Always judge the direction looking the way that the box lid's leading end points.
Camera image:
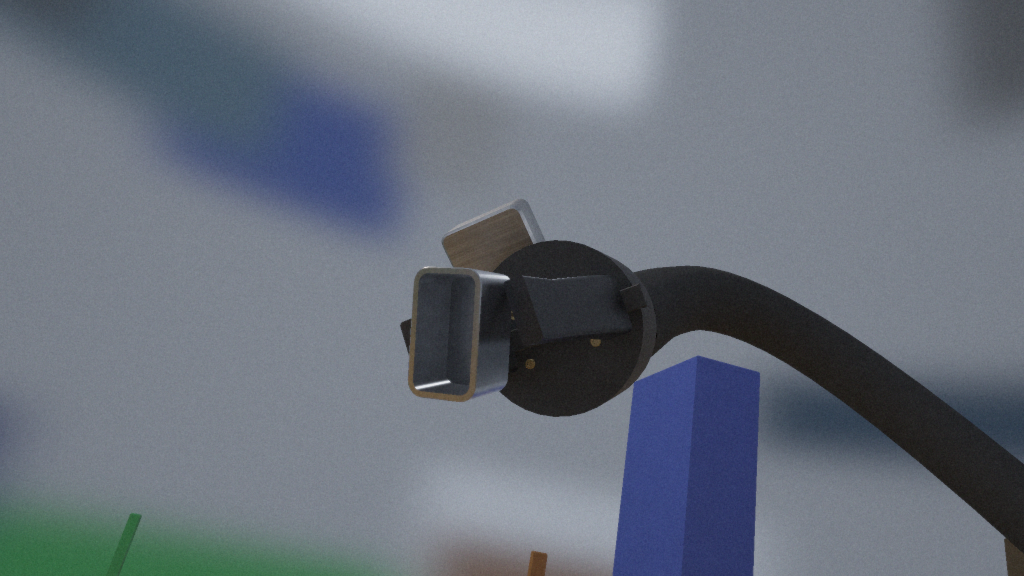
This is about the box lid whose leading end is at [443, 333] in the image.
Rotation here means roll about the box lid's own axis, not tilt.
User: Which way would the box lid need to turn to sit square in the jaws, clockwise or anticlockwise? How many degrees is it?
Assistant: clockwise, 23°
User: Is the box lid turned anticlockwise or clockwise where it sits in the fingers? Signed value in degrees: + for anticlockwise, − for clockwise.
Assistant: 23
